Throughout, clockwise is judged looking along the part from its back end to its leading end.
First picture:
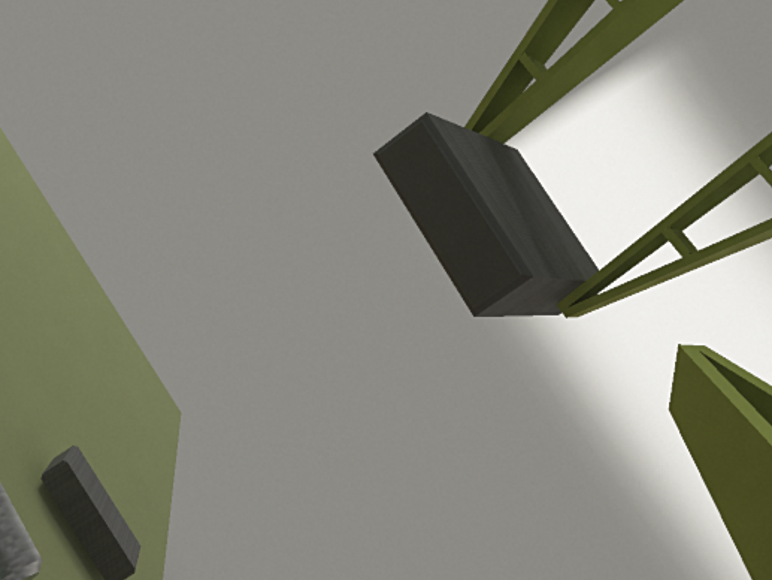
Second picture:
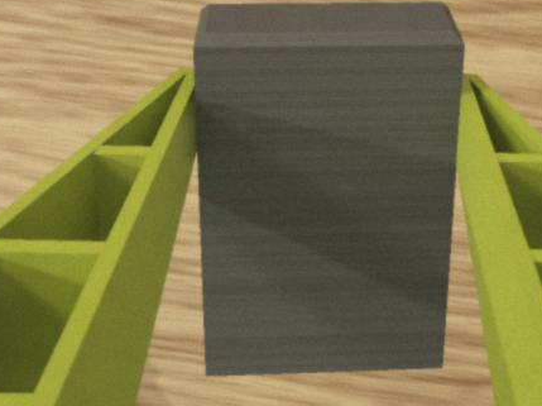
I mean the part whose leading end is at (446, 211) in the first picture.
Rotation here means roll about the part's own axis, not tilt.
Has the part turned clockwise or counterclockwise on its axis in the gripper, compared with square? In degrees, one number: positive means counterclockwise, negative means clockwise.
4.0
